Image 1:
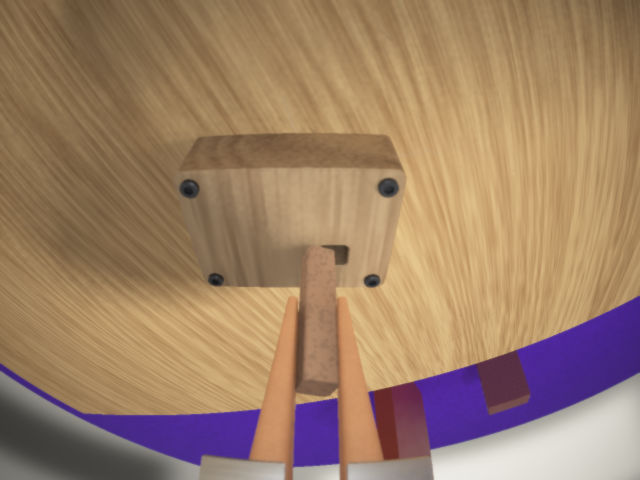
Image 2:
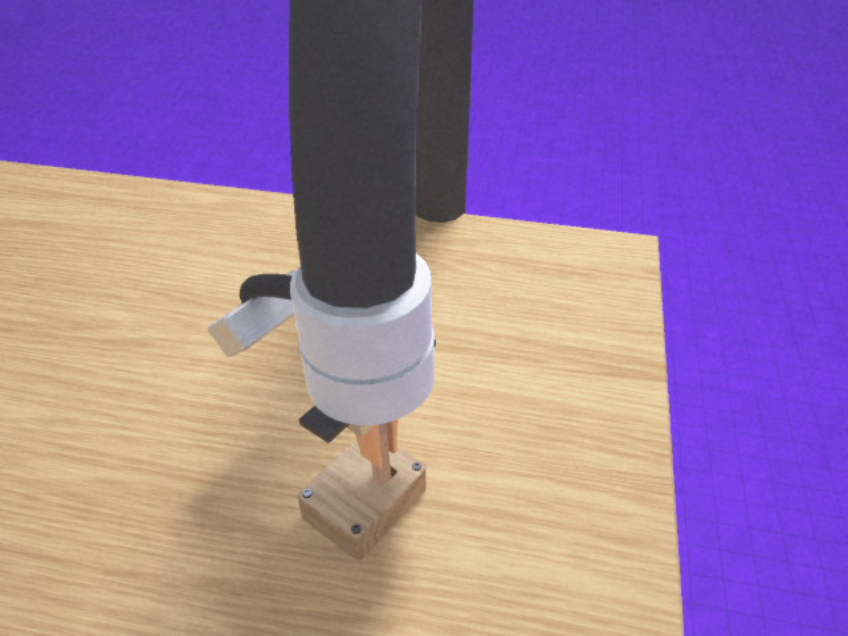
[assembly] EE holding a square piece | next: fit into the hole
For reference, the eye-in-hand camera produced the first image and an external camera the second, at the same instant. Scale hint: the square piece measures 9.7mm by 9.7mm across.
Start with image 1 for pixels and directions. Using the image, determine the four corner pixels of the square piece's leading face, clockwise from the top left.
(308, 243), (335, 250), (326, 269), (300, 263)
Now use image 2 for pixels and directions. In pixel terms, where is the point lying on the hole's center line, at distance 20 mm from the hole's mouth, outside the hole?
(386, 453)
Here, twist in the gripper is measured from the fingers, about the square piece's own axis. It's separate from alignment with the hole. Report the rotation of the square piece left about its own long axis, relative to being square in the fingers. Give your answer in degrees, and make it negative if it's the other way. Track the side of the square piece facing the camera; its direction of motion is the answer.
+18
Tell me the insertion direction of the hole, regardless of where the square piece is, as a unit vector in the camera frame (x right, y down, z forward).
[0.00, 0.75, 0.66]
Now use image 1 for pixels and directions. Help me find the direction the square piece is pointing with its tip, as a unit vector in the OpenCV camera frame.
[0.00, -0.66, 0.75]
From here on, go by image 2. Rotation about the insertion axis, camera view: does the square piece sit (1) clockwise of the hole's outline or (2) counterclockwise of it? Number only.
1
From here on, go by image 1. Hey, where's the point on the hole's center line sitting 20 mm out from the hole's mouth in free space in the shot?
(335, 302)
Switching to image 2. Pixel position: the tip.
(382, 477)
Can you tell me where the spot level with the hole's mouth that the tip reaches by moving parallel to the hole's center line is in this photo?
(382, 477)
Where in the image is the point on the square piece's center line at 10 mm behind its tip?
(381, 467)
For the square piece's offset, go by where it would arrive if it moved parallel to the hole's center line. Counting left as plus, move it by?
-3.7 mm
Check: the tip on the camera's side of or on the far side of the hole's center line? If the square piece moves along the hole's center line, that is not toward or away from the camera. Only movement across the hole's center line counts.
Camera's side
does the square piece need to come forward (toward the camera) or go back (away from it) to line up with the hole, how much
back, 4.0 mm
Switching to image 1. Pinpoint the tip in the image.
(317, 257)
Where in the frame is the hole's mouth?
(333, 256)
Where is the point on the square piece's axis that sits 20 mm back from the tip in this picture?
(317, 302)
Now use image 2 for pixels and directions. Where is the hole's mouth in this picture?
(387, 472)
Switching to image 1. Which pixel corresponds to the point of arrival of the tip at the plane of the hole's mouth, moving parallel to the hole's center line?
(317, 256)
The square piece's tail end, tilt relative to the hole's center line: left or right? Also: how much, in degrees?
0°
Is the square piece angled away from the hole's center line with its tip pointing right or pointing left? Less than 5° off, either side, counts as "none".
none
